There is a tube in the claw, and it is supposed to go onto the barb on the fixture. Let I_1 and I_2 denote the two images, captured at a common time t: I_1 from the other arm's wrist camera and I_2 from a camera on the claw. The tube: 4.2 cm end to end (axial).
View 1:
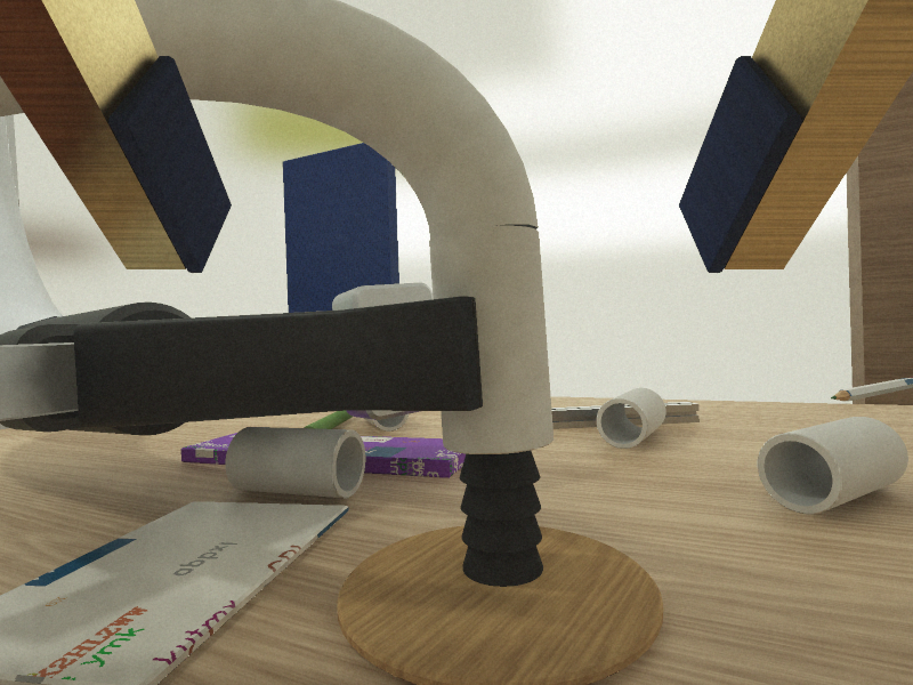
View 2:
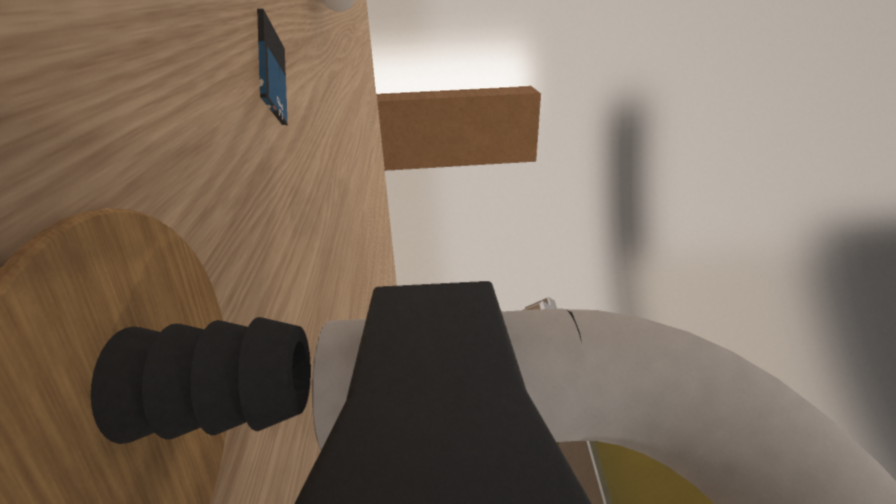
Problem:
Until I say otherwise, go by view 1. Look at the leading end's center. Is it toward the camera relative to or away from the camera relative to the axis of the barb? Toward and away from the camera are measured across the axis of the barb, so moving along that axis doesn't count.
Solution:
toward
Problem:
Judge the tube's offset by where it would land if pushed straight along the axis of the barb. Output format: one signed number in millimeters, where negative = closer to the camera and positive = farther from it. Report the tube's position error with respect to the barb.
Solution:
-7.9
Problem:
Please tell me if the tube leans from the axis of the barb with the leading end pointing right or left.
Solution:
right
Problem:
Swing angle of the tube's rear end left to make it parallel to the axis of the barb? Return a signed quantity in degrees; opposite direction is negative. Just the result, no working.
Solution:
-2
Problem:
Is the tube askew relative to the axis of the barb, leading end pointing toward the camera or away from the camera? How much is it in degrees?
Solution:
toward, 1 deg
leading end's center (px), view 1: (498, 442)
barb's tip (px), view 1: (498, 448)
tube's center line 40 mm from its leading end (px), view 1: (484, 248)
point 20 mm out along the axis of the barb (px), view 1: (495, 357)
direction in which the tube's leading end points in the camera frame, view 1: [0.07, 1.00, -0.01]
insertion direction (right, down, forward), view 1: [0.03, 1.00, 0.01]
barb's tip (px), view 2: (300, 369)
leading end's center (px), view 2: (329, 385)
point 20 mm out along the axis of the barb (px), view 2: (424, 358)
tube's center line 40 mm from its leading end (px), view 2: (555, 372)
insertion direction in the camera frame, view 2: [-1.00, 0.07, -0.06]
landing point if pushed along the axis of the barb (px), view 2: (311, 387)
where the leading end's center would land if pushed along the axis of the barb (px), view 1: (498, 457)
